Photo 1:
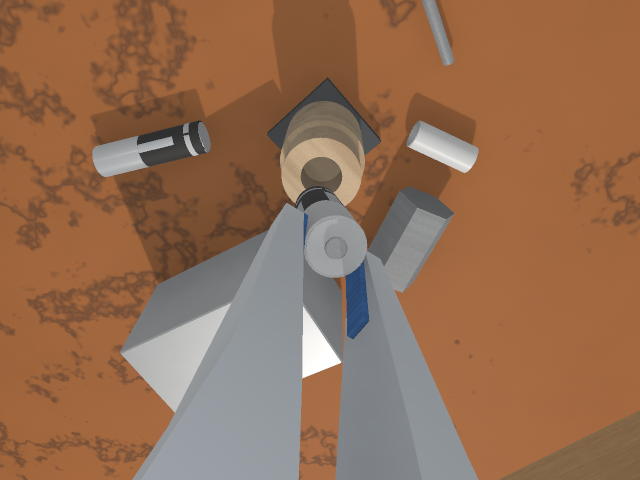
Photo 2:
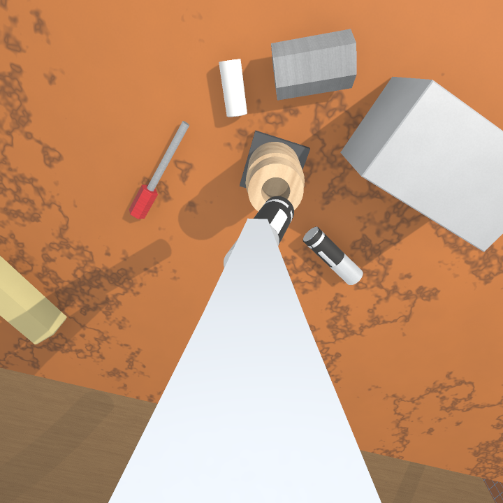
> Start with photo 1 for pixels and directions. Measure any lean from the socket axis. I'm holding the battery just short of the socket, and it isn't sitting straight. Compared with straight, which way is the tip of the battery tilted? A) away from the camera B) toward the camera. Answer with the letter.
A

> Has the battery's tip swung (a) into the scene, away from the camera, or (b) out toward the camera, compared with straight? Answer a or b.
a

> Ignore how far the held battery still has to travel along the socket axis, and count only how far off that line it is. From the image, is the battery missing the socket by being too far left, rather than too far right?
Yes

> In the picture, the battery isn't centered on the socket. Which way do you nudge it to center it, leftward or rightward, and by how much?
Rightward, 0.6 mm

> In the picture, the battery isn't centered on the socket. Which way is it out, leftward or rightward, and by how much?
Leftward, 0.6 mm

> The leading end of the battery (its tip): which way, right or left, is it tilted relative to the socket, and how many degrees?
Left, 5°
